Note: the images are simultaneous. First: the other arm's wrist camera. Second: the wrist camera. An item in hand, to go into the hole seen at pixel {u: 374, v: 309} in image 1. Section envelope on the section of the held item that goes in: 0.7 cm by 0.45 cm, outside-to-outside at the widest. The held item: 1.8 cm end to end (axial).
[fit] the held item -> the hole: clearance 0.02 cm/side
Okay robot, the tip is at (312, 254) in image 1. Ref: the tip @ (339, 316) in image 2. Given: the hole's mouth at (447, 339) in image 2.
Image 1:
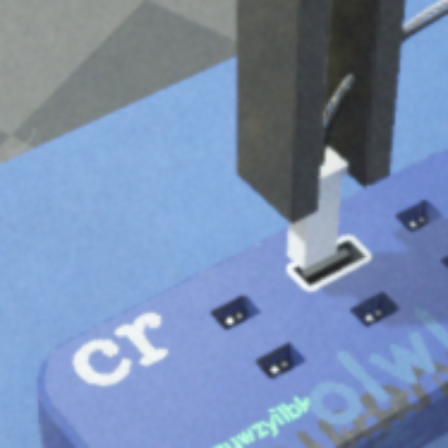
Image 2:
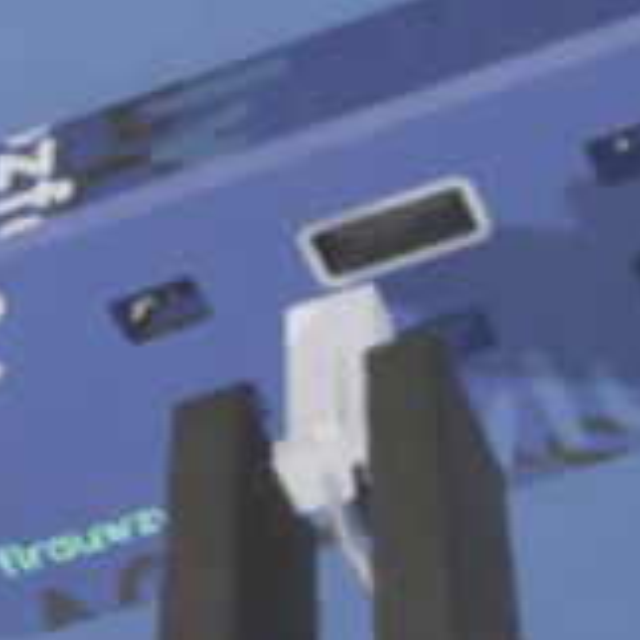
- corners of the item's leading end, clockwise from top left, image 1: (286, 255), (320, 238), (337, 253), (303, 271)
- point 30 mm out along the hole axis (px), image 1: (399, 175)
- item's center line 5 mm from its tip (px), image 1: (313, 231)
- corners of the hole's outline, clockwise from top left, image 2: (394, 333), (481, 304), (501, 346), (415, 374)
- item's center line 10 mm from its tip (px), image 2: (341, 398)
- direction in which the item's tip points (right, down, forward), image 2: [-0.02, -0.56, 0.83]
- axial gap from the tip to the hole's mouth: 0.0061 m
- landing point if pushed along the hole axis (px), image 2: (335, 264)
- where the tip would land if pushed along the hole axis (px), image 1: (308, 280)
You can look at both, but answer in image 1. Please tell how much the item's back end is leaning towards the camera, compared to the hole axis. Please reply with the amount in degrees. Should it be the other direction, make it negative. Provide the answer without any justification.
-4.0
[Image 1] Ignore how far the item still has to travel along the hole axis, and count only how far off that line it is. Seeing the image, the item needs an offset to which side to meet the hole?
The right
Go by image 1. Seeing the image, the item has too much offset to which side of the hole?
The left
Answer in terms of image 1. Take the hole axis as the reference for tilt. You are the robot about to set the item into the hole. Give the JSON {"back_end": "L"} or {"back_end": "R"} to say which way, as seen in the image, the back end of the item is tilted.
{"back_end": "L"}
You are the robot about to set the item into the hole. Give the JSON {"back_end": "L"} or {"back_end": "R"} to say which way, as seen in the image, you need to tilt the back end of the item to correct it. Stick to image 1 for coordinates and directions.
{"back_end": "R"}
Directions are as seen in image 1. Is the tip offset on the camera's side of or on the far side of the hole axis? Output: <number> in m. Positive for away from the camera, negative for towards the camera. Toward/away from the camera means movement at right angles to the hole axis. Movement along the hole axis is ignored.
0.0040
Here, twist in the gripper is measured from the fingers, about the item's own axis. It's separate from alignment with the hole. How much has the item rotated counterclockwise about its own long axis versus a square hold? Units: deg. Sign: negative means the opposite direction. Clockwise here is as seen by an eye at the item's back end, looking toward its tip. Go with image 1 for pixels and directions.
0.0
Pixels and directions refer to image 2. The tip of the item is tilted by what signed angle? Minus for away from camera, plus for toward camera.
-5.4°
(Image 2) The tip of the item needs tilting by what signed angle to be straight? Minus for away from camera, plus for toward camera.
+5.4°
